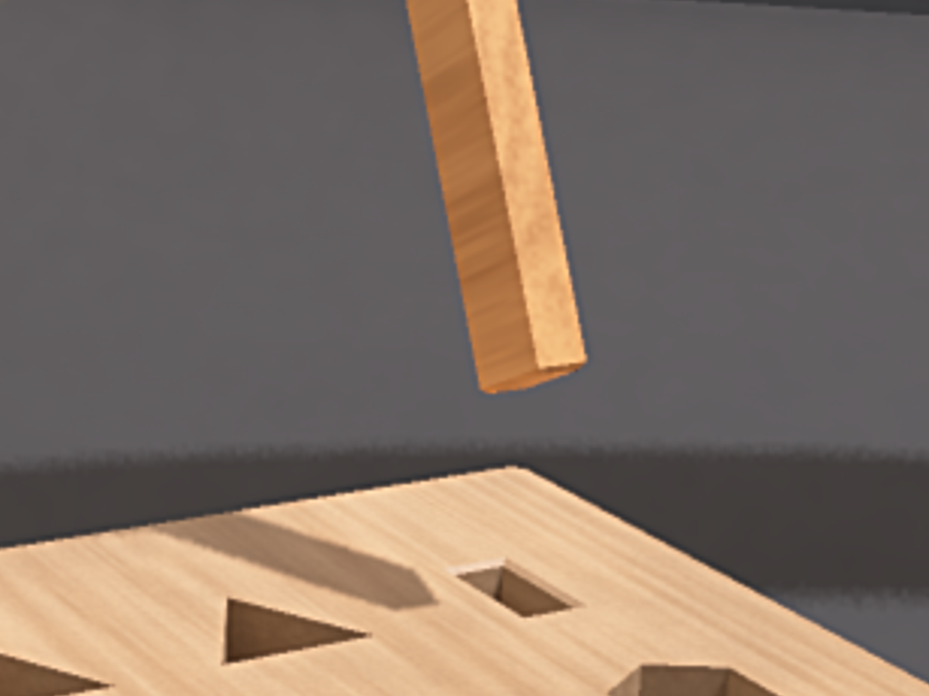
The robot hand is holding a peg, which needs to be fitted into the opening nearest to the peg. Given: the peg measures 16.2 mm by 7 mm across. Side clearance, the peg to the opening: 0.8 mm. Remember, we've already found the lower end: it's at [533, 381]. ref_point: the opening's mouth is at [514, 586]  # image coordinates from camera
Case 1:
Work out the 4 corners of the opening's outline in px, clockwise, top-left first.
[451, 569], [503, 560], [578, 604], [525, 615]
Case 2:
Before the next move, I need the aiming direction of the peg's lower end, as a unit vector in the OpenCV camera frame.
[0.18, 0.98, -0.10]
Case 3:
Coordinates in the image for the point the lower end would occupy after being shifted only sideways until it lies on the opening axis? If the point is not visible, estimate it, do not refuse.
[529, 366]
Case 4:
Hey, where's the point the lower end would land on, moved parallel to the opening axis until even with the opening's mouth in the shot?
[518, 605]
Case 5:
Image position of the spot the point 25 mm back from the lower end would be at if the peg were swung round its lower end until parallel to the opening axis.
[546, 193]
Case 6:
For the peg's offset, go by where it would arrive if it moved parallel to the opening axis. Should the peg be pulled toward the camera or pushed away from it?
pushed
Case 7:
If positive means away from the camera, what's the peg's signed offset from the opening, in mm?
-7 mm
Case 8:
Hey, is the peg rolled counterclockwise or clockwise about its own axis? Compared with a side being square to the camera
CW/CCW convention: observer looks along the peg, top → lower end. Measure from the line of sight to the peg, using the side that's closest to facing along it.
Counterclockwise
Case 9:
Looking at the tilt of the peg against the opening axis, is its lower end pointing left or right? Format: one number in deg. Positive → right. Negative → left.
15
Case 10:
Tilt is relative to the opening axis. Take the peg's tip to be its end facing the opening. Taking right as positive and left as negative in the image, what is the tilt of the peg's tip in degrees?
15°
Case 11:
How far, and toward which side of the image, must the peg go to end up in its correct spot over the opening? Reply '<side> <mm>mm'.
left 1mm
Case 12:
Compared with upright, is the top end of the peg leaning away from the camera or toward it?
away
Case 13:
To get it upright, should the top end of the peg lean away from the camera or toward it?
toward
